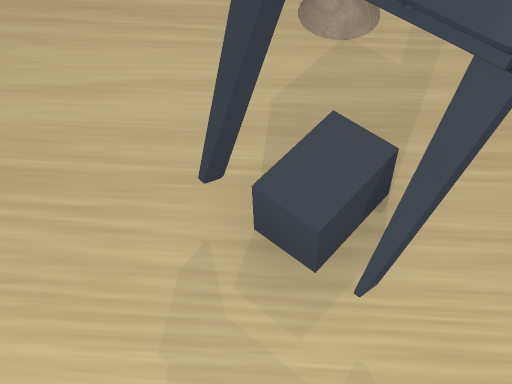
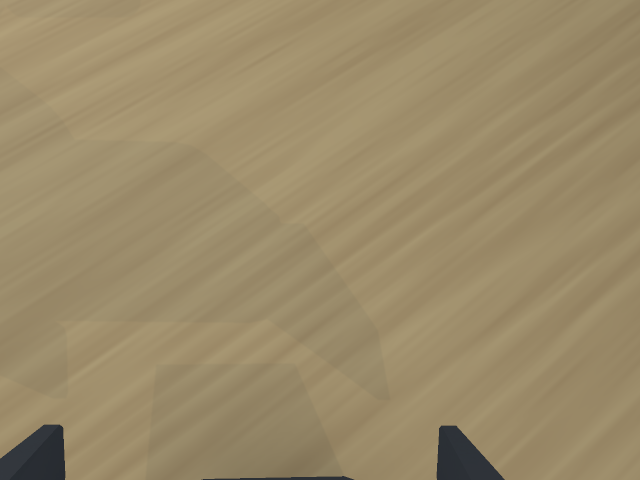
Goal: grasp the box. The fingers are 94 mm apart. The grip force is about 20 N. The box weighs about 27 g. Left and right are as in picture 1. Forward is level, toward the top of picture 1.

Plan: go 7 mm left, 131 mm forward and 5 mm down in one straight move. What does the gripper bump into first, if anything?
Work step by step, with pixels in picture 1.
Path of the gripper's tip: (282, 231) to (265, 55)
Height above the table: 31 mm to 26 mm
After 45 mm, a finger hits the box at (340, 212).
Answer: The box
